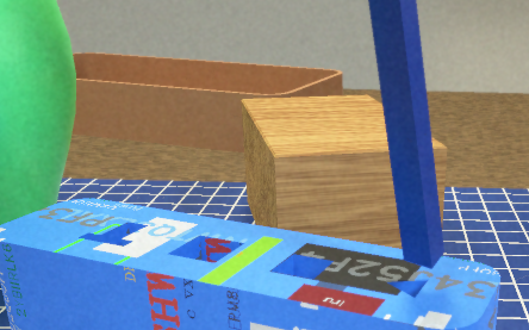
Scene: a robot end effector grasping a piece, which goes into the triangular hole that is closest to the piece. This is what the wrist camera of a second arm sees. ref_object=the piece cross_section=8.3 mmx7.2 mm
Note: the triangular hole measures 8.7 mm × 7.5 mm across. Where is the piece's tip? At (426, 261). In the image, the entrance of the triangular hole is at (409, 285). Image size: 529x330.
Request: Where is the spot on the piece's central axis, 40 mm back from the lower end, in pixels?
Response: (400, 48)

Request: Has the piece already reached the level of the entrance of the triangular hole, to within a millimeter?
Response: no

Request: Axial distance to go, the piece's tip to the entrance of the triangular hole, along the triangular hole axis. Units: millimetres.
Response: 6 mm

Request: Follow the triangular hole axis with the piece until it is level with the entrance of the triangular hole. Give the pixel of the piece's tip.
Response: (425, 288)

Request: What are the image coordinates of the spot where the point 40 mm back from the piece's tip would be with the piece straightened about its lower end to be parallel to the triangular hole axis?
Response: (437, 47)

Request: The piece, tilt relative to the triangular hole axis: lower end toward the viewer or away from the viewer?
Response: toward

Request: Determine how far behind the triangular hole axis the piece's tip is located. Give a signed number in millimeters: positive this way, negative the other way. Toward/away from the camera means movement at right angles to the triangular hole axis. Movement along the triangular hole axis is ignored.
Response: -1

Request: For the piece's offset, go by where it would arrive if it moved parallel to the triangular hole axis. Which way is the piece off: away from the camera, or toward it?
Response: toward

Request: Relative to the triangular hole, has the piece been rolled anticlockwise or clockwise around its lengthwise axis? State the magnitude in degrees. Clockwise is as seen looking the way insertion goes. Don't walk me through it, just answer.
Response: 0.0°

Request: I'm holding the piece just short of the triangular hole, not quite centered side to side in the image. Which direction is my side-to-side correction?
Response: Leftward.

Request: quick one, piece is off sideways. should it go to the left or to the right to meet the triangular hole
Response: to the left

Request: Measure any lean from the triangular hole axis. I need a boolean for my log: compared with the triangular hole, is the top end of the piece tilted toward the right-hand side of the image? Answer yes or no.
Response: no
